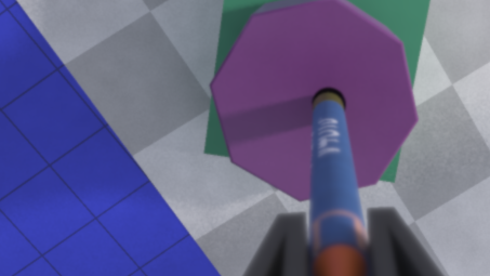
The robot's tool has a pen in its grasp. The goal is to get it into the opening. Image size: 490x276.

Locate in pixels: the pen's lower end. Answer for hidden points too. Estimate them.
(328, 107)

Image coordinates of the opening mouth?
(328, 104)

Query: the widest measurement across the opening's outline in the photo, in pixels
35 px

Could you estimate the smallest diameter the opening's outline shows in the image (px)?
34 px

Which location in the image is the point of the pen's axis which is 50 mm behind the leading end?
(331, 149)

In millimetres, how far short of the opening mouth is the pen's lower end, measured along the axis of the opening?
Hard to tell when looking along the axis: probably 0 to 19 mm. A look from the side would help.

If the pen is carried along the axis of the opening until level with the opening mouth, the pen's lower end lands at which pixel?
(327, 106)
